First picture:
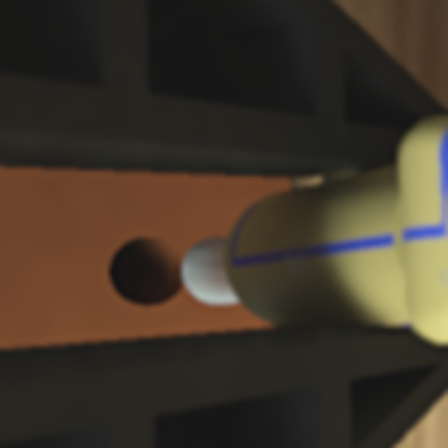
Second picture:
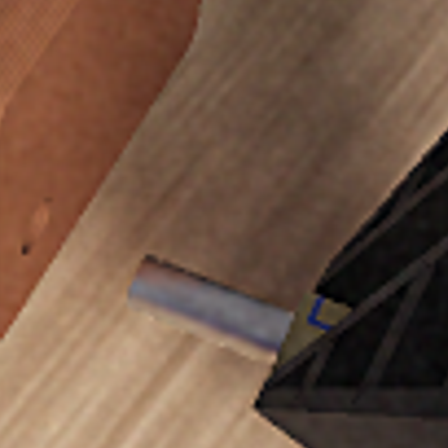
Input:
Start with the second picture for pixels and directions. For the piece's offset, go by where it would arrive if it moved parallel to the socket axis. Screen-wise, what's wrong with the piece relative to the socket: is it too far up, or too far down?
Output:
It's too far down on the screen.
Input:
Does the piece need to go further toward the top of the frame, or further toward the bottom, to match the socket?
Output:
Further toward the top
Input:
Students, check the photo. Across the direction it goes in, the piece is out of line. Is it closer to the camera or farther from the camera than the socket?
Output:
Farther
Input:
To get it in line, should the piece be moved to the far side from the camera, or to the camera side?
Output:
To the camera side, 1.5 mm.
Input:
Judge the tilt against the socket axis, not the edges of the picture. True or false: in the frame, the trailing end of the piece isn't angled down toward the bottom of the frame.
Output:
True
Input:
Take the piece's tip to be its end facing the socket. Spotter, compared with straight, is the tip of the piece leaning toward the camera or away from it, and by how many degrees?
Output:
Toward the camera, 2°
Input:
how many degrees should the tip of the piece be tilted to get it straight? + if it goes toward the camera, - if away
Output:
-2°
